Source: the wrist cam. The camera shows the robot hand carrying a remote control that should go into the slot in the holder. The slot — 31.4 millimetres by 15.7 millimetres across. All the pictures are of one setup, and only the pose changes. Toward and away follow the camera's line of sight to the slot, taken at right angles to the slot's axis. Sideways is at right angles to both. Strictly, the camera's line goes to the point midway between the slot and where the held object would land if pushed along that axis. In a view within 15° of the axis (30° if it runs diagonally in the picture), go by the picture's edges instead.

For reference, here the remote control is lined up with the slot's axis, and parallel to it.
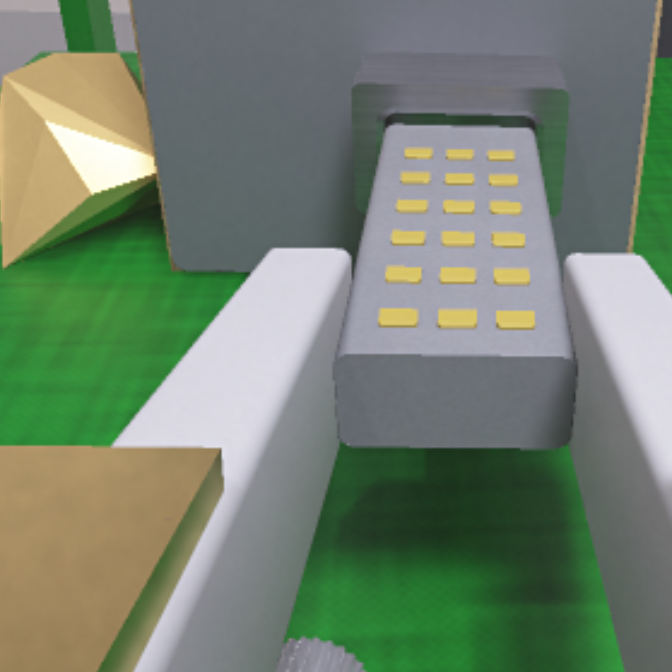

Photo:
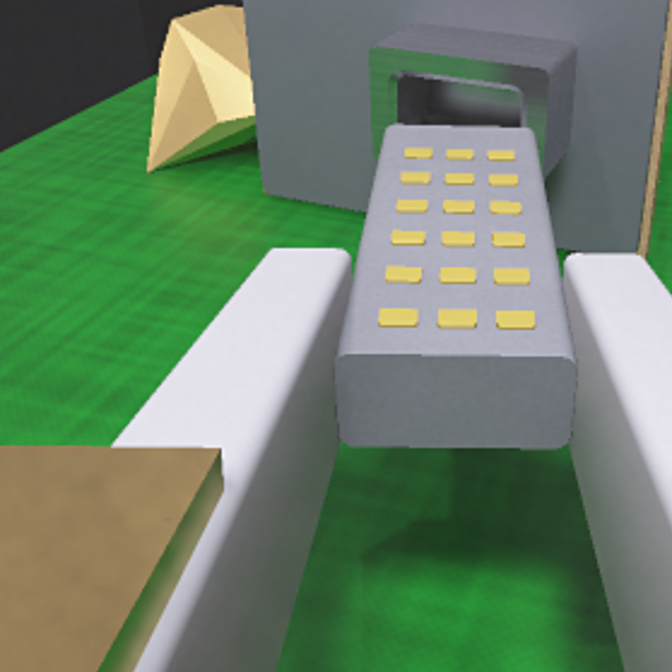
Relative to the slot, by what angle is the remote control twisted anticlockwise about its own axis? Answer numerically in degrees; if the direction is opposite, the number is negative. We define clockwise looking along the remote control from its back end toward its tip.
0
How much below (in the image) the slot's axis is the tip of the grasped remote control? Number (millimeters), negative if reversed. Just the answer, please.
-2
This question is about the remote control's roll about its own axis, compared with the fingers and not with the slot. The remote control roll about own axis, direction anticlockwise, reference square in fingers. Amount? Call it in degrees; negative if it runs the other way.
0
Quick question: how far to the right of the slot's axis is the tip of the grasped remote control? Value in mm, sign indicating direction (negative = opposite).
13
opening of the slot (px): [455, 117]
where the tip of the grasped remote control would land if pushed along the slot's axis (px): [506, 115]

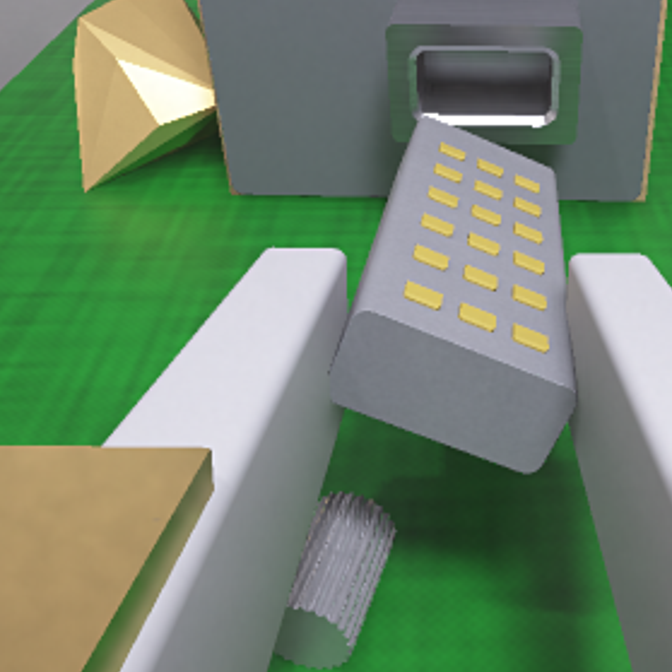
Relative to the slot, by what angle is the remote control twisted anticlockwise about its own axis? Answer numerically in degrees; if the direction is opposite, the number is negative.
-23
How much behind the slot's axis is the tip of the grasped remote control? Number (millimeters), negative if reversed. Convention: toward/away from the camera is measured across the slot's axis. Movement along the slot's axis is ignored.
6
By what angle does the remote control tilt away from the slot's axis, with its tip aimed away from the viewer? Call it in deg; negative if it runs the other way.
7
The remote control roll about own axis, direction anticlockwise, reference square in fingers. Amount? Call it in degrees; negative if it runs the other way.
-22
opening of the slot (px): [484, 86]
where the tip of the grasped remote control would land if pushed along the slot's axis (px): [482, 111]

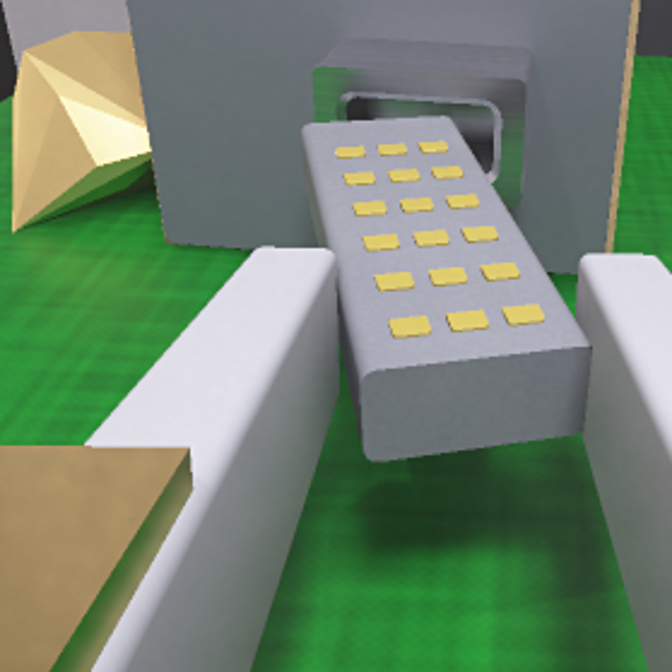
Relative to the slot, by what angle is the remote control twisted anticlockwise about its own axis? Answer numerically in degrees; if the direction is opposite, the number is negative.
0
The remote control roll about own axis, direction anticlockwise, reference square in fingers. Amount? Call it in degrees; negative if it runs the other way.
0
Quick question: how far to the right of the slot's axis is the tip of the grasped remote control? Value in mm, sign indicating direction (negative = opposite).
-6
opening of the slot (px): [418, 139]
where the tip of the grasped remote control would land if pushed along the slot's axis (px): [389, 137]

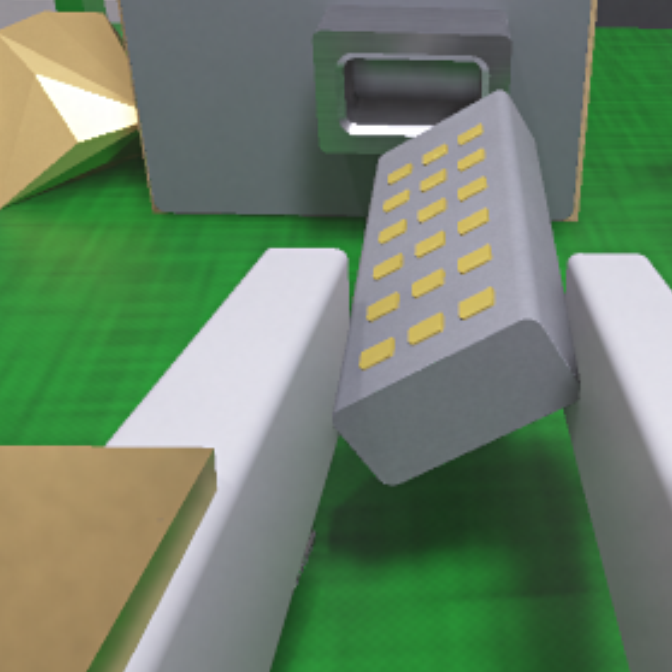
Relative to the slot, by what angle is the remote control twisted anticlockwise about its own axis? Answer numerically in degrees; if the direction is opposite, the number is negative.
32
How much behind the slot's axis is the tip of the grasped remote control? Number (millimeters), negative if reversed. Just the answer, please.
2
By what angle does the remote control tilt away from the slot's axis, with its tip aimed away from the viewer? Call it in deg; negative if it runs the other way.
-1
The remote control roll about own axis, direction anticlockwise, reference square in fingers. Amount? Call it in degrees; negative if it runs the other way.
32
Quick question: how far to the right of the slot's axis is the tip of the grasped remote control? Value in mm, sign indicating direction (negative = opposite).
10
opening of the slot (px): [413, 95]
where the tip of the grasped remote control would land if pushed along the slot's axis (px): [456, 106]

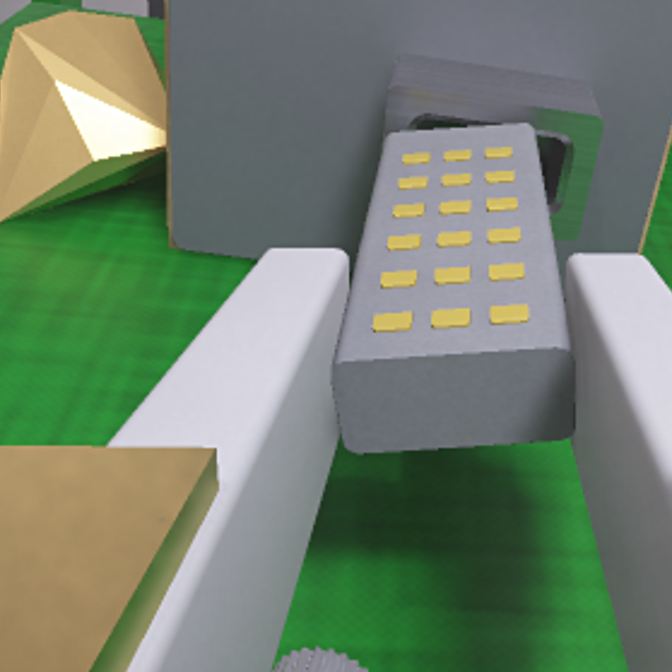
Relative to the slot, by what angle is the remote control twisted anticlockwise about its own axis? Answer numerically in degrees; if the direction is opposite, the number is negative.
13
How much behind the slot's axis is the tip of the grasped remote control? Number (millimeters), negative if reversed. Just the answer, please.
-2
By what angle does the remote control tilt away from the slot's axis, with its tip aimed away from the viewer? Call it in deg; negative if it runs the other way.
0
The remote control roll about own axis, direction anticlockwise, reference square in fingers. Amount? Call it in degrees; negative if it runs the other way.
6
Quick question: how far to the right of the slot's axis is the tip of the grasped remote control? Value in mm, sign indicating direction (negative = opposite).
-5
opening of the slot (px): [487, 166]
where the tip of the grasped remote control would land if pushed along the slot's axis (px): [462, 158]

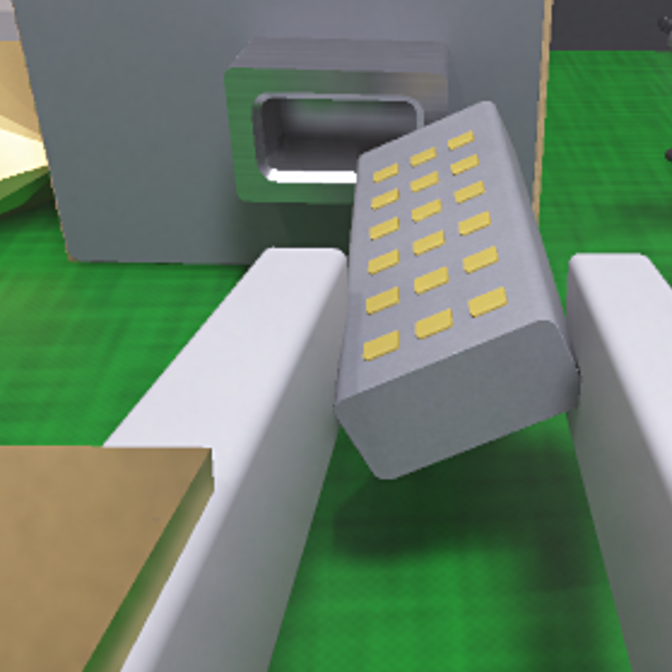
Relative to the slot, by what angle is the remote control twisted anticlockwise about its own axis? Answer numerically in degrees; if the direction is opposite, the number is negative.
25
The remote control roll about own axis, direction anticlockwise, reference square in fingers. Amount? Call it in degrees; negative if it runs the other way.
25
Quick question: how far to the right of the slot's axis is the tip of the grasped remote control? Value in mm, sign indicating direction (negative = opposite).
20
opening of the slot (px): [339, 139]
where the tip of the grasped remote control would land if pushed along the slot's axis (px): [437, 154]

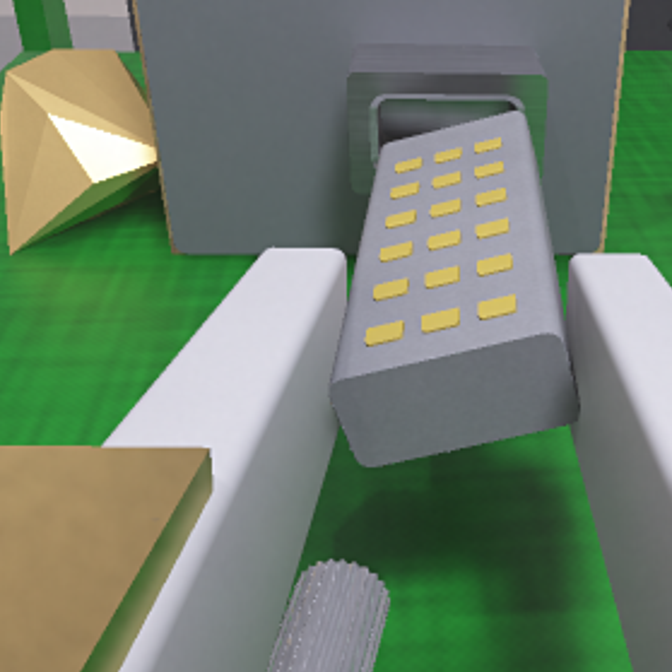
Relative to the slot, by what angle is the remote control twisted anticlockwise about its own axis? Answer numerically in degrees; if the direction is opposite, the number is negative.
16
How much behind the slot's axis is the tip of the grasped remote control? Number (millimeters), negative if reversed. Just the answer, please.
-2
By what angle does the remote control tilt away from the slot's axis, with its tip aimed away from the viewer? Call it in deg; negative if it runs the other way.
0
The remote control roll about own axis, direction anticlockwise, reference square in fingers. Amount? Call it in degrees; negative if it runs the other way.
16
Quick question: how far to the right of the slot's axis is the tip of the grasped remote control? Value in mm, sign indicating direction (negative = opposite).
2
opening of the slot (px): [447, 135]
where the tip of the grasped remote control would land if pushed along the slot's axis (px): [456, 126]
